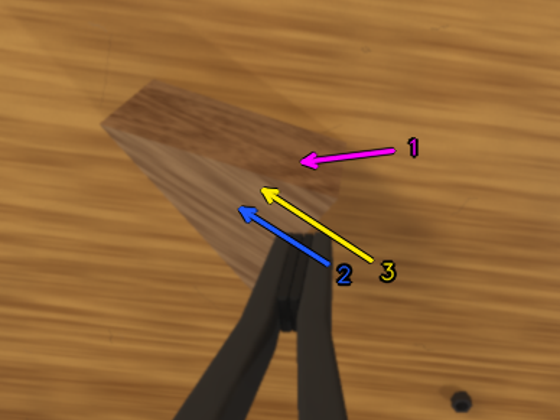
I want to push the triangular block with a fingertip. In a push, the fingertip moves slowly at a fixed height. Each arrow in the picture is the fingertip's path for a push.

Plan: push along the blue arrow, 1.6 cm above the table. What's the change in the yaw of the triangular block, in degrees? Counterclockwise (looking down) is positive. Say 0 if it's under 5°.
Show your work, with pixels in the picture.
The push goes from (327, 264) to (241, 209).
In the picture, it goes mostly left.
The center of mass is at (248, 177). Projected to the push's height, it's at (251, 169).
The push's line passes below the center of mass.
Pushing left, below the center of mass, turns it clockwise.
Answer: -33
